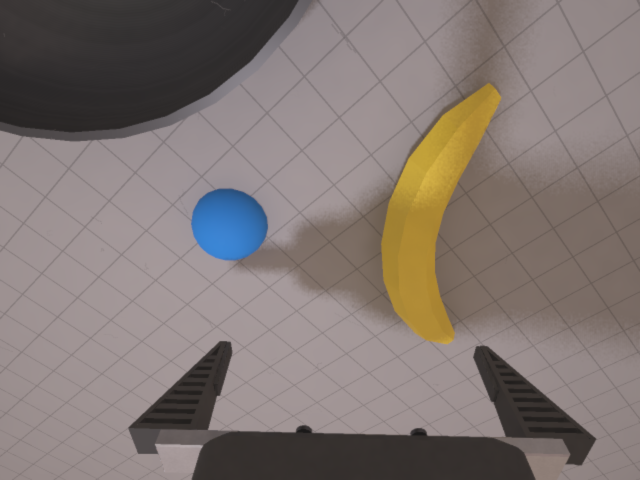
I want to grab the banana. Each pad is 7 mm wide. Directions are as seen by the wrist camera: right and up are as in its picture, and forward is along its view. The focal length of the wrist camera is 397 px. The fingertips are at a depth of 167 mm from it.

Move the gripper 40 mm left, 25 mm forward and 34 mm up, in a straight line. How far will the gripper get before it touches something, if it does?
All the way

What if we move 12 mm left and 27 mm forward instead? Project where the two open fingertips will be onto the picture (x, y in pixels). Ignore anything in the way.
[220, 332] and [428, 335]

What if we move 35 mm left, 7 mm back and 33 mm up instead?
[142, 269] and [393, 273]

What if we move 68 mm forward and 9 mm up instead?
[257, 301] and [429, 303]

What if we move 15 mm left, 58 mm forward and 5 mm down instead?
[228, 327] and [407, 330]
